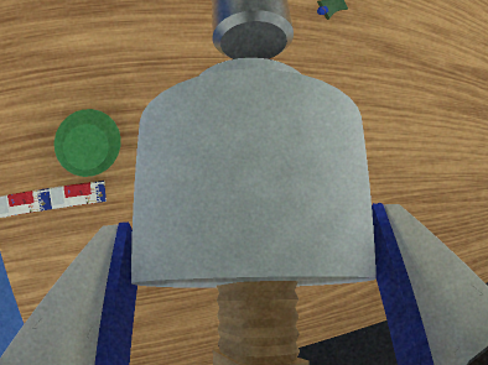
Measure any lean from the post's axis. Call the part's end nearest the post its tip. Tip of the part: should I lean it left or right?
Left.
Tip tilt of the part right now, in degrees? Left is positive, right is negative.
-3.1°
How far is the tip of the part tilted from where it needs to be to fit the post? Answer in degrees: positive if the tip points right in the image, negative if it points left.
+3.1°
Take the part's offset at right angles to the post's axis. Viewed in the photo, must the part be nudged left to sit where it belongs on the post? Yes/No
No
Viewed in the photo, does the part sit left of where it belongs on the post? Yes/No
Yes
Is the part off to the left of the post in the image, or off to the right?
It's off to the left.
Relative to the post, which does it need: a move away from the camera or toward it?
toward
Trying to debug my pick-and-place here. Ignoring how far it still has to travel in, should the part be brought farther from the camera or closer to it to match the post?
Closer
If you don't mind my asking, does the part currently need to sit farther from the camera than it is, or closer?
closer
